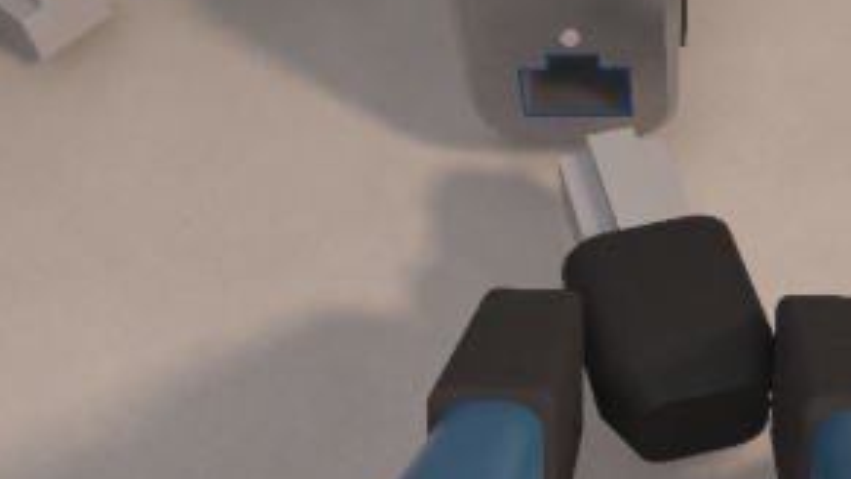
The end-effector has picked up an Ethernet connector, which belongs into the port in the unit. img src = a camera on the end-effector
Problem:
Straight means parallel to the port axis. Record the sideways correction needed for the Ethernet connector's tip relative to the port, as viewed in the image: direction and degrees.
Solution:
Right, 16°

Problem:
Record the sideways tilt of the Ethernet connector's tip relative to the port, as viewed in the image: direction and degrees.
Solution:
Left, 16°

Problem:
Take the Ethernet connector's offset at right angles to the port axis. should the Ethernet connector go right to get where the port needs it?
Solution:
no

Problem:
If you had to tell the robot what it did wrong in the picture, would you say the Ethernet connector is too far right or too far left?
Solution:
I'd say it's too far right.

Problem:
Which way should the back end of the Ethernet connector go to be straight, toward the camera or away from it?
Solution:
Away from the camera, by 6°.

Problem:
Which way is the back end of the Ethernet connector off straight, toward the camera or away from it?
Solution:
Toward the camera, by 6°.

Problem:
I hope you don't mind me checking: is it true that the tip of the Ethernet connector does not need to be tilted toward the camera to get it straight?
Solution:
No

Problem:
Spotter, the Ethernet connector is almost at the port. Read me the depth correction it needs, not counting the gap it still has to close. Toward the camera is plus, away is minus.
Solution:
-1 mm

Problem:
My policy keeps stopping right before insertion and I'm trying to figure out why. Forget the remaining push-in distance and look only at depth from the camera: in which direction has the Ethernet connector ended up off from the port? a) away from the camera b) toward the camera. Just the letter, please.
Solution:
b

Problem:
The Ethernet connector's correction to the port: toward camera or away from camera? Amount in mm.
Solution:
Away from camera, 1 mm.
